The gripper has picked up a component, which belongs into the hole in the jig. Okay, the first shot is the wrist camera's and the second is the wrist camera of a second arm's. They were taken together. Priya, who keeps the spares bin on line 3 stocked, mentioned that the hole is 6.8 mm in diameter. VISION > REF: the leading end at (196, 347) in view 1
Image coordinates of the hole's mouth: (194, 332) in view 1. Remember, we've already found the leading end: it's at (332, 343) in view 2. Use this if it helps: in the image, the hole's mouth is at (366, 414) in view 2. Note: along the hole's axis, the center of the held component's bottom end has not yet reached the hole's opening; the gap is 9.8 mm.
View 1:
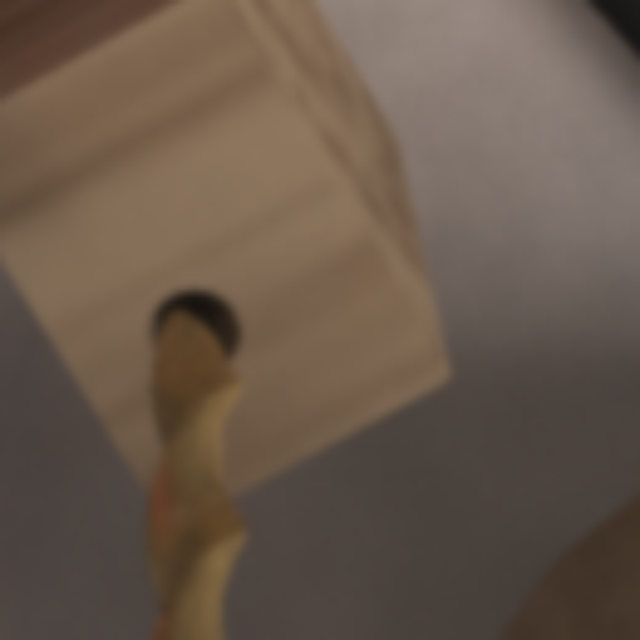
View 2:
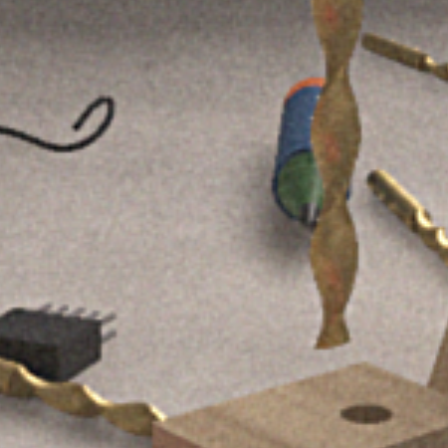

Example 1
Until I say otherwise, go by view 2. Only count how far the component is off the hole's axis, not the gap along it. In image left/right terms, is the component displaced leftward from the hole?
Yes

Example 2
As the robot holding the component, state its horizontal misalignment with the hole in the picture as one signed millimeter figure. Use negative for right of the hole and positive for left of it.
+4.4 mm

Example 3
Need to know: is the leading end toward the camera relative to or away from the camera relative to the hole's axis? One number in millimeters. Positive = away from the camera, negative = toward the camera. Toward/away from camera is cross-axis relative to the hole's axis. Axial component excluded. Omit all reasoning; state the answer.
-0.7

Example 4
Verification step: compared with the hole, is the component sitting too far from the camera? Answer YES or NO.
NO

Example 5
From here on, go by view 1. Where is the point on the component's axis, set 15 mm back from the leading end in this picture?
(196, 478)

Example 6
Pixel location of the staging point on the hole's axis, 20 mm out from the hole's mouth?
(194, 498)

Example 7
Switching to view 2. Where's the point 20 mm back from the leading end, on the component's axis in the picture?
(335, 187)

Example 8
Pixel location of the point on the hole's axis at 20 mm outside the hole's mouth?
(369, 263)

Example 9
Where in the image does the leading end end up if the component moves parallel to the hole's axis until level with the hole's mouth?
(331, 415)

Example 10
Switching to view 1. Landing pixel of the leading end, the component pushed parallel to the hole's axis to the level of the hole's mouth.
(196, 275)

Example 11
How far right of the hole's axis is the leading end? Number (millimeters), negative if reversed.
0.2
